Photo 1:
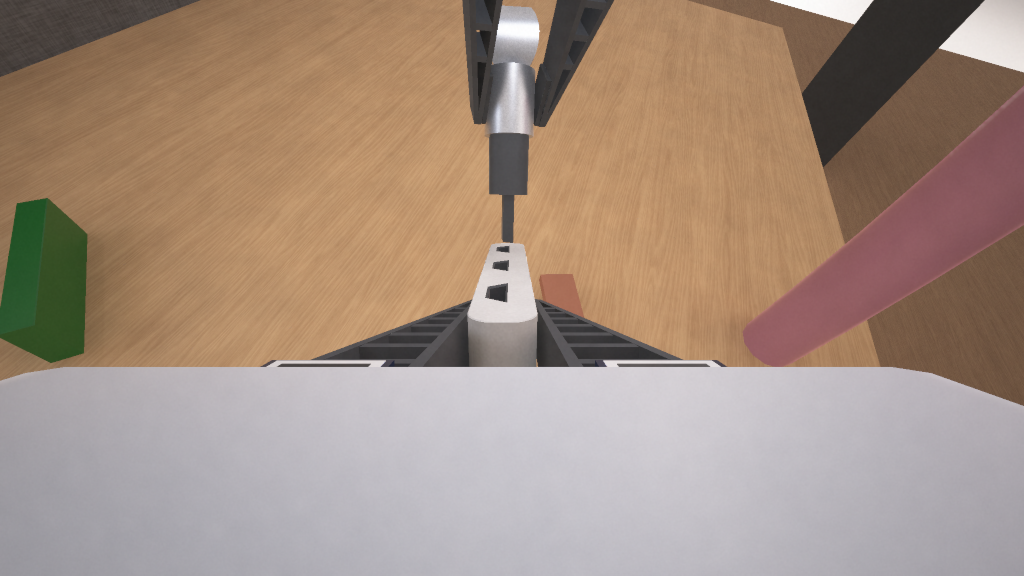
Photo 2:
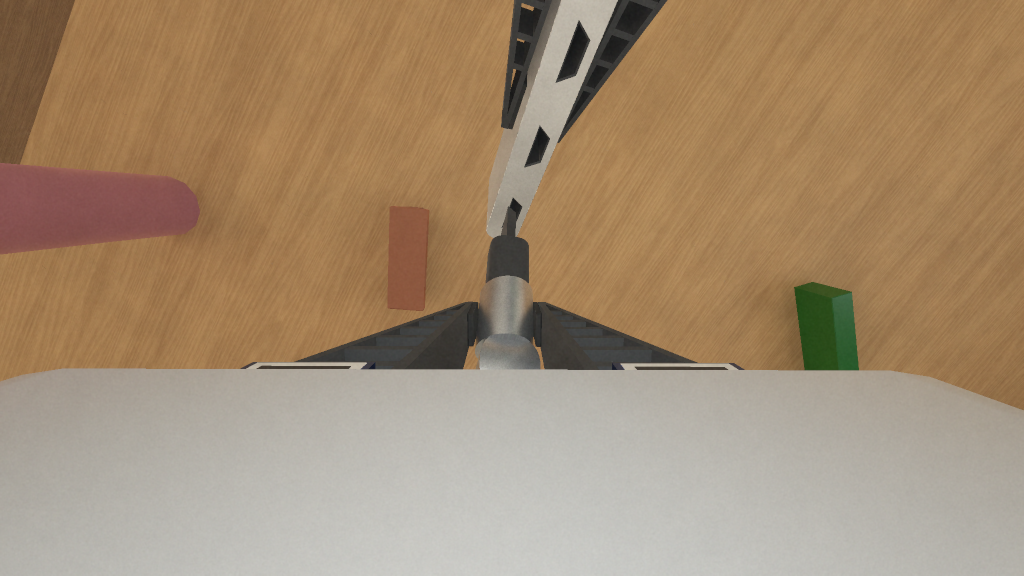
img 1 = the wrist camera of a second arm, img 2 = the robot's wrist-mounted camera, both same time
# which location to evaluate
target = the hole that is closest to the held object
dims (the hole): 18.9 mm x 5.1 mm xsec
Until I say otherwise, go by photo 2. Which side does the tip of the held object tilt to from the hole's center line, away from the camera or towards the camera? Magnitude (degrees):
0°
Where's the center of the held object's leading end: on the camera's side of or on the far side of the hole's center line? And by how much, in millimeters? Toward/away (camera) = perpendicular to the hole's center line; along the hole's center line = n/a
0.2 mm to the camera's side
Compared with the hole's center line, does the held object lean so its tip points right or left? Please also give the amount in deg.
1° right
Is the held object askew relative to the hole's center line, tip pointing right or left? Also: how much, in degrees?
1° right
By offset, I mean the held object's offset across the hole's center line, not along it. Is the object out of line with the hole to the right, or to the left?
left
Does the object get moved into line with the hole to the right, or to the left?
right
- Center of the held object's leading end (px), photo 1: (506, 240)
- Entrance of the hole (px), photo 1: (502, 249)
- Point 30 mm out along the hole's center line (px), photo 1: (502, 186)
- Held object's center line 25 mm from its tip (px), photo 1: (507, 188)
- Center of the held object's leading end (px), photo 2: (509, 219)
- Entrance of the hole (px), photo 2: (513, 214)
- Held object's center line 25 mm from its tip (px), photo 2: (507, 256)
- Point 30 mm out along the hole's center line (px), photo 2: (513, 258)
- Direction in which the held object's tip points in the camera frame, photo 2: [0.02, -0.79, 0.61]
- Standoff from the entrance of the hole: 4.3 mm
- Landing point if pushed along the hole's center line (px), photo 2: (509, 214)
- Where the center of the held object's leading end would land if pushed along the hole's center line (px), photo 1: (506, 248)
